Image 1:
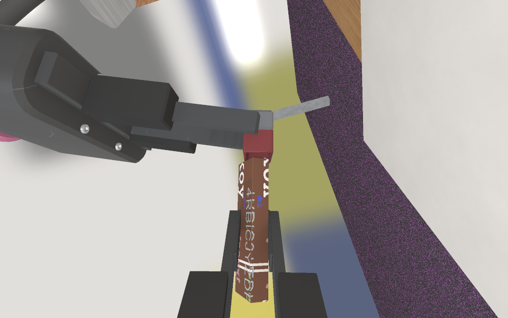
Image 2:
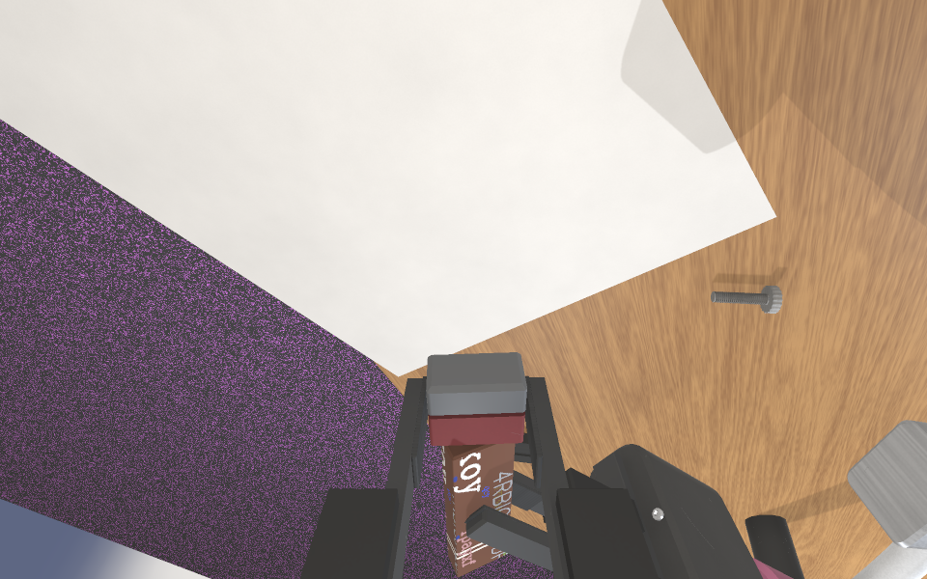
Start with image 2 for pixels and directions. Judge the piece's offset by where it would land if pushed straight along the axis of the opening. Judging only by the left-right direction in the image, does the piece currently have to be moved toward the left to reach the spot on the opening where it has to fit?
Yes
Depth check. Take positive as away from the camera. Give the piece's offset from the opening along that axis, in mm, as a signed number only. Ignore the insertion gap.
-2.7
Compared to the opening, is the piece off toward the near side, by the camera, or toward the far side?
Toward the near side, 2.7 mm.
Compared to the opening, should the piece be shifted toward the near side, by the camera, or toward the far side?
Toward the far side, 2.7 mm.
